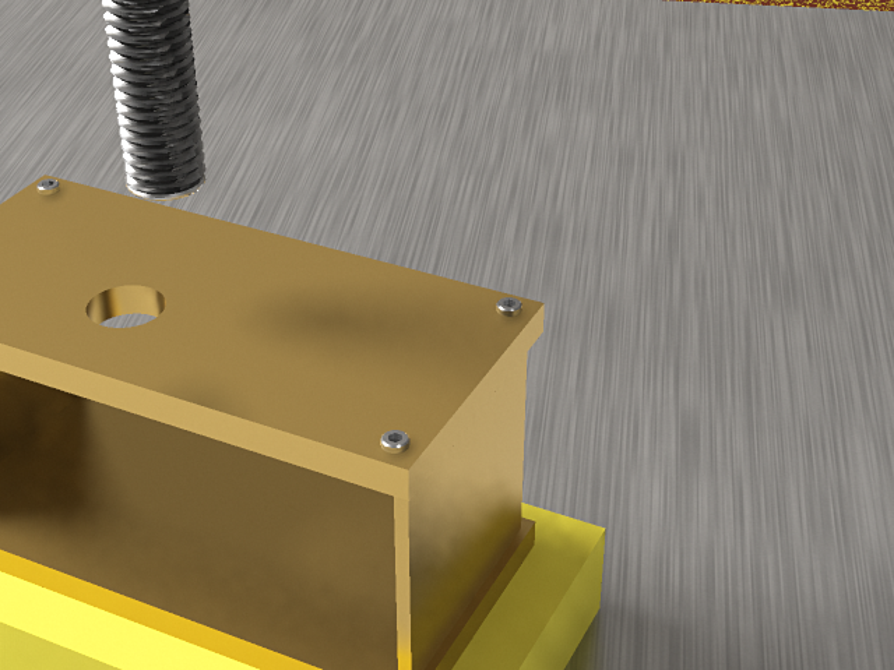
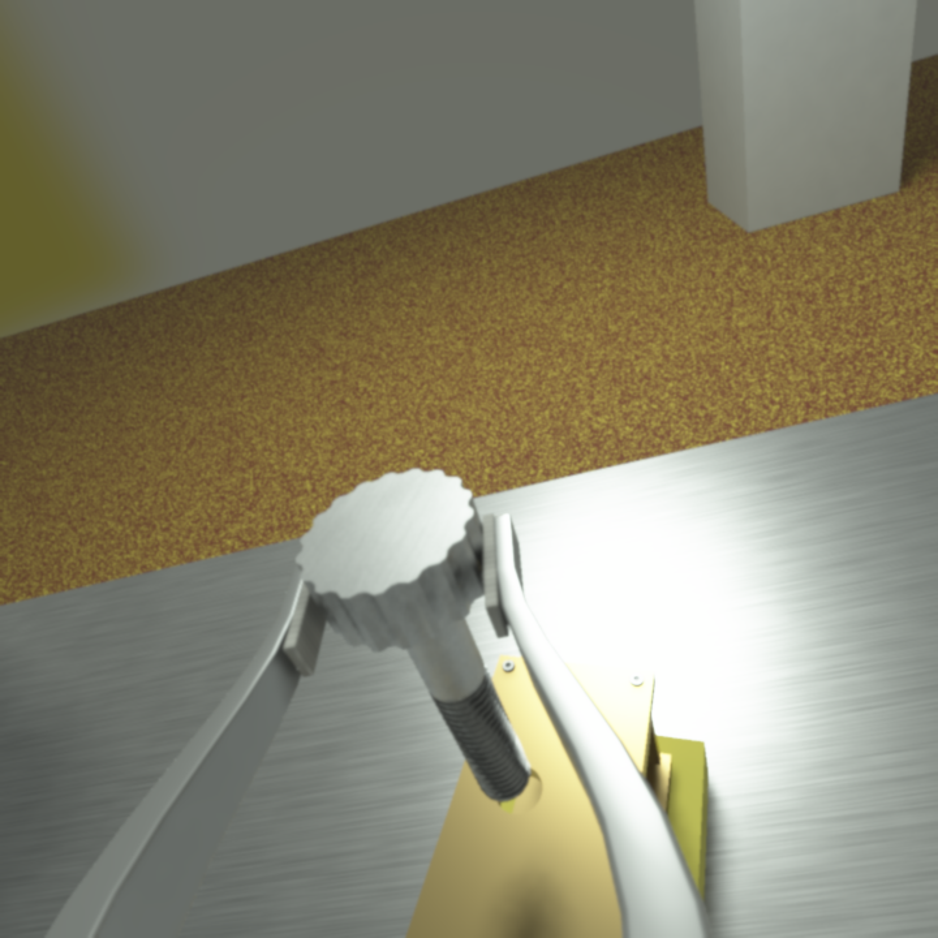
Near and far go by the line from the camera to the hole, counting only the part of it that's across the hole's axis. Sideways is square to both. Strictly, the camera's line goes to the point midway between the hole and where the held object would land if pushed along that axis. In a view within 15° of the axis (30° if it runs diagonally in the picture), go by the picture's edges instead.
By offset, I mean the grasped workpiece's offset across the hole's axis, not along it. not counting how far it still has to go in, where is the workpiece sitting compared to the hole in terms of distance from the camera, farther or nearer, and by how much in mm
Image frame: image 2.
nearer, 10.9 mm
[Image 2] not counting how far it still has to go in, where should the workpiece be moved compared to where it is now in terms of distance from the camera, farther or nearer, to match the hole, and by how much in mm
farther, 10.9 mm
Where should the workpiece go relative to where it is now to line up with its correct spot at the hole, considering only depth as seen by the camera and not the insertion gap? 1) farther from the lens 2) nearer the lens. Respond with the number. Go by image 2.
1
